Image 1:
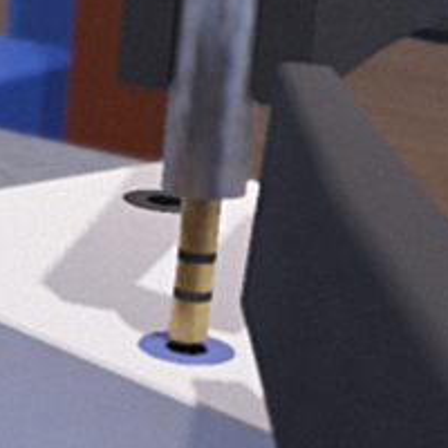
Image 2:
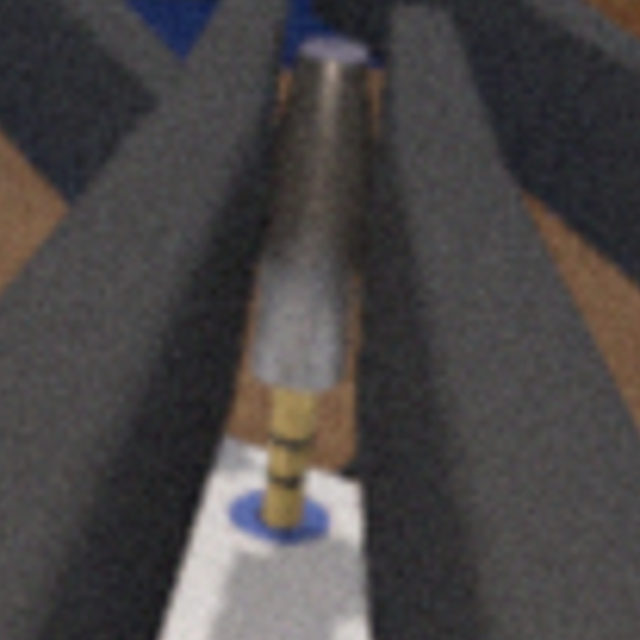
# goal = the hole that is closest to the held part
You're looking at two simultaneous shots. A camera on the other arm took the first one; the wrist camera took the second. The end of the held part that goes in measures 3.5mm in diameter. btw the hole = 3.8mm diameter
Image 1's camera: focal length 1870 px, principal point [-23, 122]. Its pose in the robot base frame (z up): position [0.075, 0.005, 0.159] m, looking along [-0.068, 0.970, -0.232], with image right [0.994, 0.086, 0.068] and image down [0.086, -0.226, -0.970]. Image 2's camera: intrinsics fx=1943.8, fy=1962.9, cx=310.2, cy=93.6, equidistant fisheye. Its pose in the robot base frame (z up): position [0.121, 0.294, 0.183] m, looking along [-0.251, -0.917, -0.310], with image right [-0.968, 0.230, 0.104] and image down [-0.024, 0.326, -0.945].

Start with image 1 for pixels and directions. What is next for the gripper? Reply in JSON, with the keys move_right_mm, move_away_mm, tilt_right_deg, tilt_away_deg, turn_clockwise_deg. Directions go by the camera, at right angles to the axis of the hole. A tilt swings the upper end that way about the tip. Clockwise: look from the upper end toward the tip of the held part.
{"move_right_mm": 0.0, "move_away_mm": -1.1, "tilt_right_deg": 0, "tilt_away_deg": -1, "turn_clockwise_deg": 0}
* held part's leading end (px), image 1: [187, 342]
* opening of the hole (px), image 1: [186, 348]
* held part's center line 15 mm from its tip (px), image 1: [204, 178]
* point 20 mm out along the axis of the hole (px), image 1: [208, 128]
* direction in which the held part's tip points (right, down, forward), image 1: [-0.08, 0.97, 0.21]
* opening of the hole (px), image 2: [279, 516]
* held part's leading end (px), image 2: [281, 521]
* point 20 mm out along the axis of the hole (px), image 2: [304, 291]
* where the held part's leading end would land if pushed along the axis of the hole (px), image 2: [281, 523]
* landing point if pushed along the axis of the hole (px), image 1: [187, 344]
